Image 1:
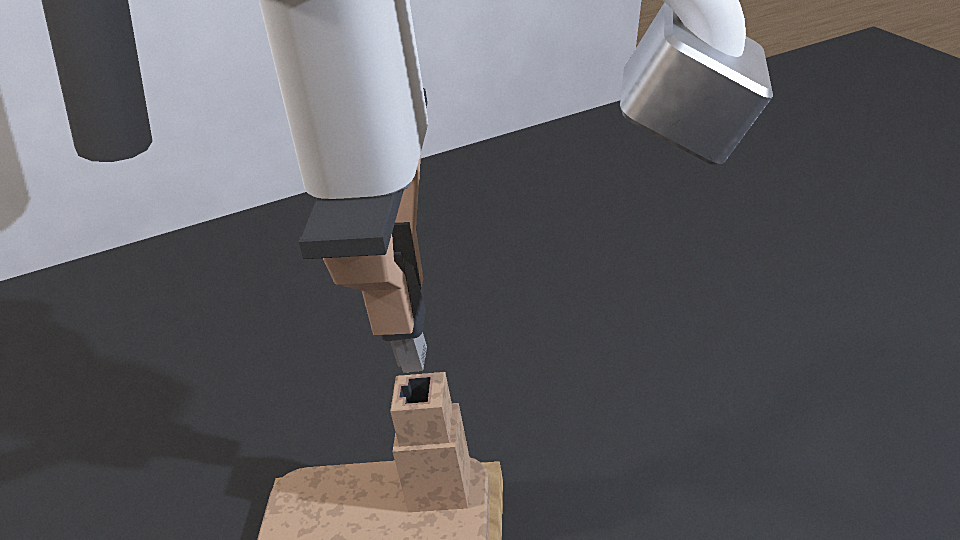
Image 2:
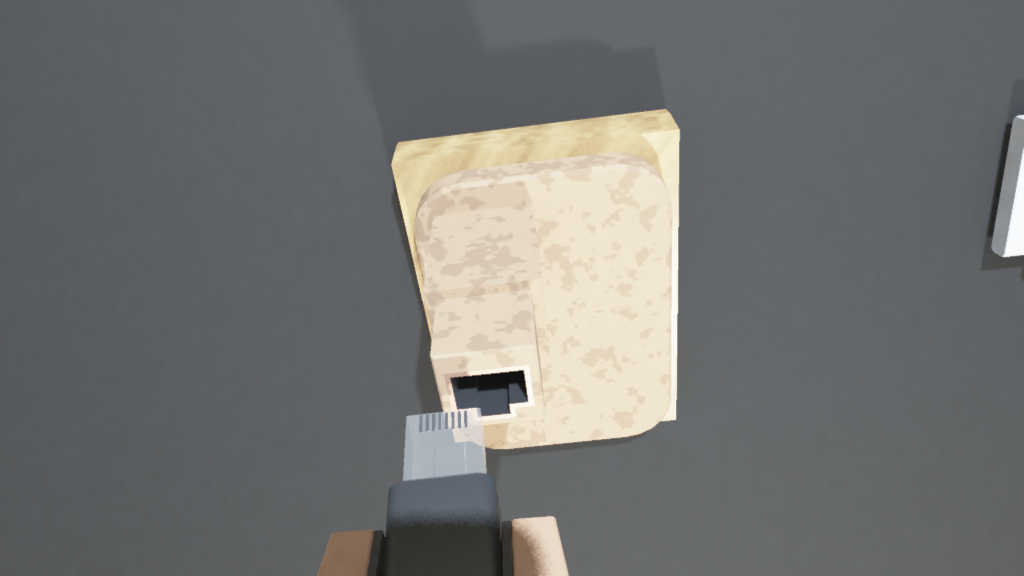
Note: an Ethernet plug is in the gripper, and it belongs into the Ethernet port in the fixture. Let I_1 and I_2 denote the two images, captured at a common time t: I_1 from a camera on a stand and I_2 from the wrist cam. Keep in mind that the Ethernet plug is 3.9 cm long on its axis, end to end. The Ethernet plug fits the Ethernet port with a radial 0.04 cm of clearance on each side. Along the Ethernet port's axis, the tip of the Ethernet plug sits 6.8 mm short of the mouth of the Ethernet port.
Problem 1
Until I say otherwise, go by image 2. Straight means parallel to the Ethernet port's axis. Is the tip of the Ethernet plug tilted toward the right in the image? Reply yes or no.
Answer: no

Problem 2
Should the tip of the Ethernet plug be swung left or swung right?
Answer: It should be swung right.

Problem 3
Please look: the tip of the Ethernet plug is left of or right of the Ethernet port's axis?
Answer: Left

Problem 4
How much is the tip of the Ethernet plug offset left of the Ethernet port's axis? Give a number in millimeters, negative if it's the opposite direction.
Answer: +7.0

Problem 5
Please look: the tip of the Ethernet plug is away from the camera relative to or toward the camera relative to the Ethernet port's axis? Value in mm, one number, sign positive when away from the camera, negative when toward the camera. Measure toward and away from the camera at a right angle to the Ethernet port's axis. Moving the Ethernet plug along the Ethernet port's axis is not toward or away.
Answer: +1.6

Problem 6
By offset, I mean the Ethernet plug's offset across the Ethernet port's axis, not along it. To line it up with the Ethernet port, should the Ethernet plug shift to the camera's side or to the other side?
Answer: the camera's side

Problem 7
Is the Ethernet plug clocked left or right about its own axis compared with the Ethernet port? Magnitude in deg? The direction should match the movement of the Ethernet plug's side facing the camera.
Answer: 2° right

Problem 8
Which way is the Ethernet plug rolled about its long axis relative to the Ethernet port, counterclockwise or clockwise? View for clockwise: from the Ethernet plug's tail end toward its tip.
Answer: Clockwise

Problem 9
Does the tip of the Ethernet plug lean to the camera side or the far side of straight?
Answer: It leans to the camera side, by 3°.

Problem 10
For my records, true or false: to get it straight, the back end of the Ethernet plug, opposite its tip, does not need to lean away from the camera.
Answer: True

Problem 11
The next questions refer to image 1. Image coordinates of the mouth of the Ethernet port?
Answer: (418, 390)

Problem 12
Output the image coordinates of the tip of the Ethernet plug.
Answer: (415, 360)

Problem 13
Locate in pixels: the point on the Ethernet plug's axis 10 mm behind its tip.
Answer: (408, 337)

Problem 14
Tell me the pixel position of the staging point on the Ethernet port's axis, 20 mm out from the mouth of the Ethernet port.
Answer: (407, 341)

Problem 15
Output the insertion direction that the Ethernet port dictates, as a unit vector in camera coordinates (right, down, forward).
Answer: [0.14, 0.82, 0.55]

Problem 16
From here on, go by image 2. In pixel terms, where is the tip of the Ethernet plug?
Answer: (446, 425)

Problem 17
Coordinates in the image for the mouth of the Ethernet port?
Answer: (489, 389)

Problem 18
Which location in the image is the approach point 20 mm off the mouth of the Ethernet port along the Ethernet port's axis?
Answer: (490, 484)

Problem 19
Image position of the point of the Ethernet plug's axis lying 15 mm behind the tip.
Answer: (446, 503)

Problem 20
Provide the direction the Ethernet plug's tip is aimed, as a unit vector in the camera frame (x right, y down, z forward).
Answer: [-0.07, -0.59, 0.80]

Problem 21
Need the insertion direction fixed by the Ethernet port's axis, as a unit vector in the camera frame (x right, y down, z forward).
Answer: [-0.02, -0.56, 0.83]

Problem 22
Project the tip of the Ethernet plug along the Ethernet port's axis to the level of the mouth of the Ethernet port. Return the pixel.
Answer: (448, 395)

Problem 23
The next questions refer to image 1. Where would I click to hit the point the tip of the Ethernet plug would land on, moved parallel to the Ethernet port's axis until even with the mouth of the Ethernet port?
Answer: (418, 376)
